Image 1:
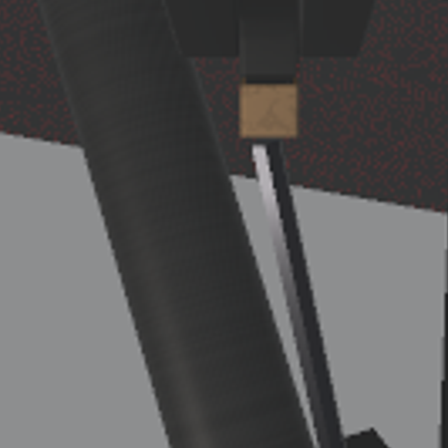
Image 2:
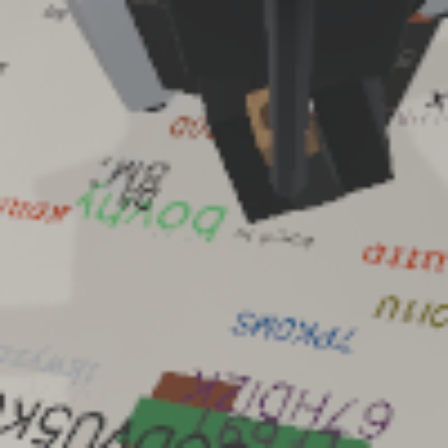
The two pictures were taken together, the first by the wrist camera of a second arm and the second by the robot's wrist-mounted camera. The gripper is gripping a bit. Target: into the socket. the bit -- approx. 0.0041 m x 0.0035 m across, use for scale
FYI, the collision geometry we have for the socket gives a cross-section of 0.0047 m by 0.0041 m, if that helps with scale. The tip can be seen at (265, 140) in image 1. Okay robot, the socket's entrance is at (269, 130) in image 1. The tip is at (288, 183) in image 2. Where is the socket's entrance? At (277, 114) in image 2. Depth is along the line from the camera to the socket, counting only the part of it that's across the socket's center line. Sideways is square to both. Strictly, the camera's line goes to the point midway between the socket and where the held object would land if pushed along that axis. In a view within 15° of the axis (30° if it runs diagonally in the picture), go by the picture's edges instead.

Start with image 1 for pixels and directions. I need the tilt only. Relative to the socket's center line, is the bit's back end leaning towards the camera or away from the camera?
Away
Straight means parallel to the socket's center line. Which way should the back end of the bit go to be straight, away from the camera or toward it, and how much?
Toward the camera, 3 degrees.
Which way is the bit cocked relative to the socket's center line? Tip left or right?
Left
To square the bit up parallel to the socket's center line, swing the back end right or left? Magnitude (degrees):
Left, 12°
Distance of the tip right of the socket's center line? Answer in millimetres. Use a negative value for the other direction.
0
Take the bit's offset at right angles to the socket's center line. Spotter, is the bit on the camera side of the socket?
No
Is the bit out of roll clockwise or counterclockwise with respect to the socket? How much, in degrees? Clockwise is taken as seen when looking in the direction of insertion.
Unclear from this view: probably between 8° clockwise and 25° counterclockwise. A closer look or another angle would help.
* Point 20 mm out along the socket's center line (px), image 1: (269, 291)
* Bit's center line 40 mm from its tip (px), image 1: (325, 417)
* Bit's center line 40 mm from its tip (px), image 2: (290, 25)
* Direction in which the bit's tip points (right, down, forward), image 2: [0.01, 0.25, 0.97]
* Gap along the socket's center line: 3 mm
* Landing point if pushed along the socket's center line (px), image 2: (293, 193)
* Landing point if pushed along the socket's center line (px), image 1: (265, 115)
